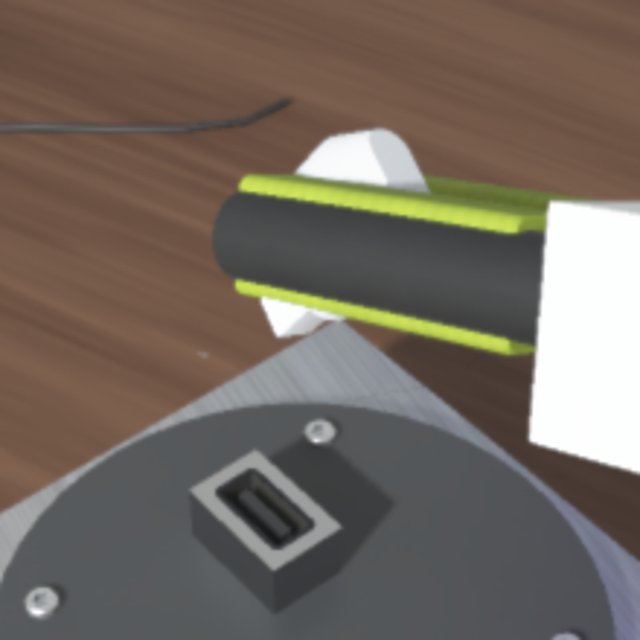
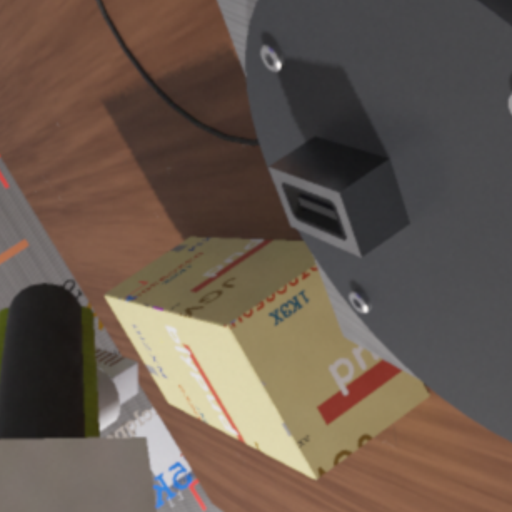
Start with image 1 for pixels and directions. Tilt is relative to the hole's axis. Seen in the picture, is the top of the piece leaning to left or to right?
right

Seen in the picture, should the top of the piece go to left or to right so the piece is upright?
left

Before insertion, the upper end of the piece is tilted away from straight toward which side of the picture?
Right

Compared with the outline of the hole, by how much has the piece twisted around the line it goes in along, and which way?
Clockwise, 9°.

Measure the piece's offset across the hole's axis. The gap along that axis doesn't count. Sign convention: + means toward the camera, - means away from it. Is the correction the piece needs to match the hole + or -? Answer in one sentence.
The correction is -.

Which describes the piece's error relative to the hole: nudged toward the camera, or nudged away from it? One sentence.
It's nudged toward the camera.

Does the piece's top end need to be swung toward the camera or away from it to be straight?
The top end needs to be swung away from the camera.

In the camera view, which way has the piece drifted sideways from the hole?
To the right
